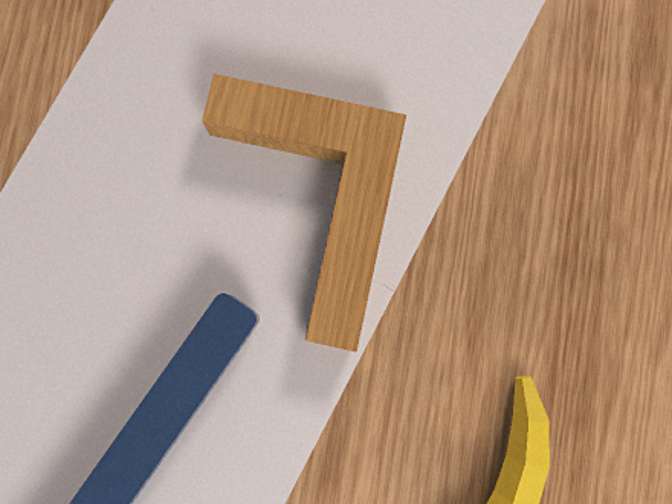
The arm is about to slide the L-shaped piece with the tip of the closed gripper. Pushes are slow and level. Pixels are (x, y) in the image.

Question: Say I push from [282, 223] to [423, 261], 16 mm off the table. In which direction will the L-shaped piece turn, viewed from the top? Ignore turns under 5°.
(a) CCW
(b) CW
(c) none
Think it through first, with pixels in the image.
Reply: In the image, it goes mostly right.
The center of mass is at [326, 187].
The push's line passes below the center of mass.
Pushing right, below the center of mass, turns it counterclockwise.
Answer: a
